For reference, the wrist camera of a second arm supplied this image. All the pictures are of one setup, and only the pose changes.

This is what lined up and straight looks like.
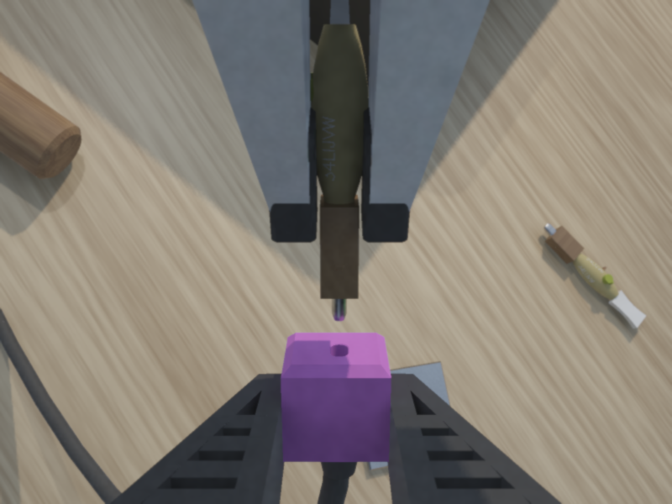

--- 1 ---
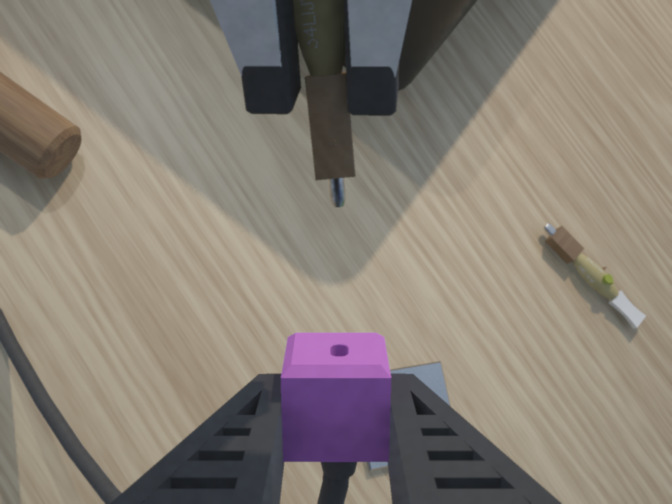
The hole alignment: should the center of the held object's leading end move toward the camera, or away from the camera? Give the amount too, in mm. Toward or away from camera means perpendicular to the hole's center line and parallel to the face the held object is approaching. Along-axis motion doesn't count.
Away, 0.2 mm
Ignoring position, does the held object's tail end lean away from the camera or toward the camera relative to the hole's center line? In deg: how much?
0 degrees
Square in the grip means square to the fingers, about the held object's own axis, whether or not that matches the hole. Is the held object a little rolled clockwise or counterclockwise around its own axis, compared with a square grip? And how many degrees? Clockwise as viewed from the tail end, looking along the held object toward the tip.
Counterclockwise, 7 degrees
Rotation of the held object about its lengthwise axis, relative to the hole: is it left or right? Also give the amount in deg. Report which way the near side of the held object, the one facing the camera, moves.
0 degrees
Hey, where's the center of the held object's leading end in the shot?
(338, 205)
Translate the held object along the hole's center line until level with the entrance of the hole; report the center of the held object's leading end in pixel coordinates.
(338, 350)

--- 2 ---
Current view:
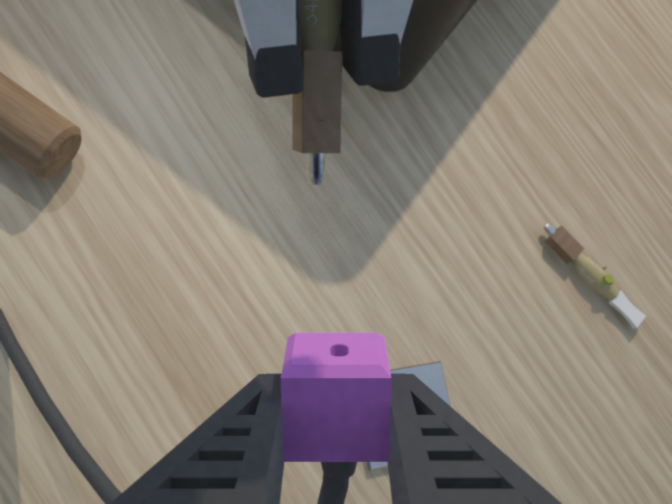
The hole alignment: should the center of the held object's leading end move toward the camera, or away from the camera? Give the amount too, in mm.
Toward, 2.1 mm
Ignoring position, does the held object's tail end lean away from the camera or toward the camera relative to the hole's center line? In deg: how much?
Away, 5 degrees
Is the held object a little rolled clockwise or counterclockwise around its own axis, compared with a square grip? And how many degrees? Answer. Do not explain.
Counterclockwise, 1 degree
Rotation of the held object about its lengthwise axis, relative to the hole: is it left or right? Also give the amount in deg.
Right, 13 degrees
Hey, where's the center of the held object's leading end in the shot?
(315, 183)
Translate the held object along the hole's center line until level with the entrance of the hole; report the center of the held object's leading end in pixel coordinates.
(317, 344)

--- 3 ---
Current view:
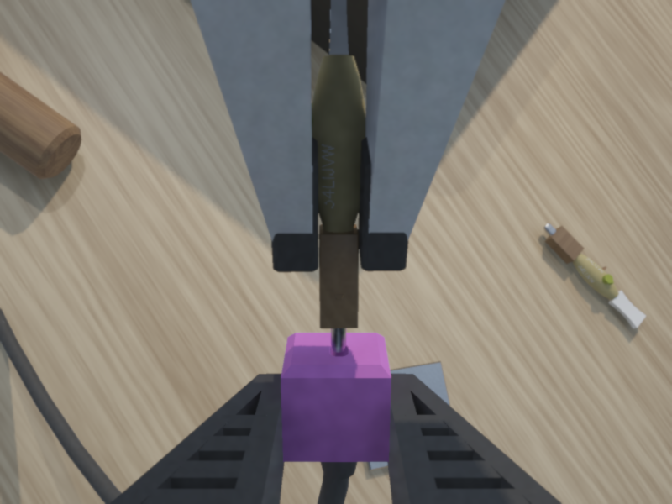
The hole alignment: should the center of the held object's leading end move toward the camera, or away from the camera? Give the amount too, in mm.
Away, 2.9 mm
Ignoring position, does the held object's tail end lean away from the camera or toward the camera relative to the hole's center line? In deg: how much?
Away, 5 degrees
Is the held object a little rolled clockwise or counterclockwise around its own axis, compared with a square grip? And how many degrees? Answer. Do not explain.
Clockwise, 1 degree
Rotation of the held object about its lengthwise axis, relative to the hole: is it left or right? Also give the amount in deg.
Right, 1 degree
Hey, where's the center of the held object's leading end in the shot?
(338, 349)
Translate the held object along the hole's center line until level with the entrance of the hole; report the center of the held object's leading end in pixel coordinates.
(338, 358)

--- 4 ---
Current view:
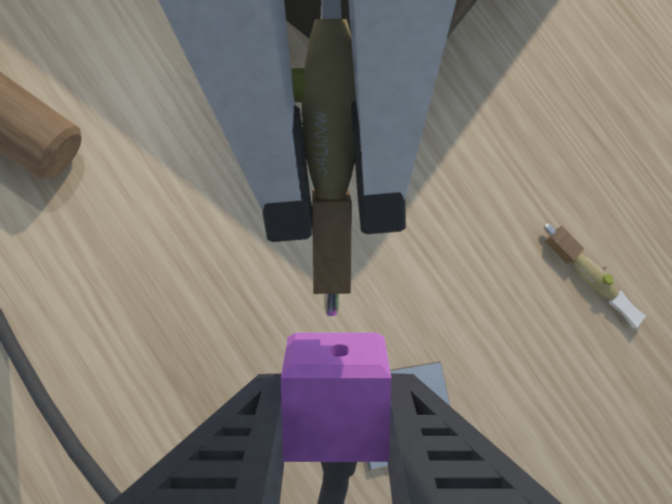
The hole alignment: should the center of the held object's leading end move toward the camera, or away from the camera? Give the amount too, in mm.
Toward, 0.4 mm
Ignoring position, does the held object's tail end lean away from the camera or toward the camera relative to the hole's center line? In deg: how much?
0 degrees
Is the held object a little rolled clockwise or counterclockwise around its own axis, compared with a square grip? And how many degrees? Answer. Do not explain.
Counterclockwise, 2 degrees
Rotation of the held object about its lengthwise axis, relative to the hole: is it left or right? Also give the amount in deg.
Right, 2 degrees
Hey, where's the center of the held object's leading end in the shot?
(331, 312)
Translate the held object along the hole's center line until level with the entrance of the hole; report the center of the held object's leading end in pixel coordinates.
(331, 348)
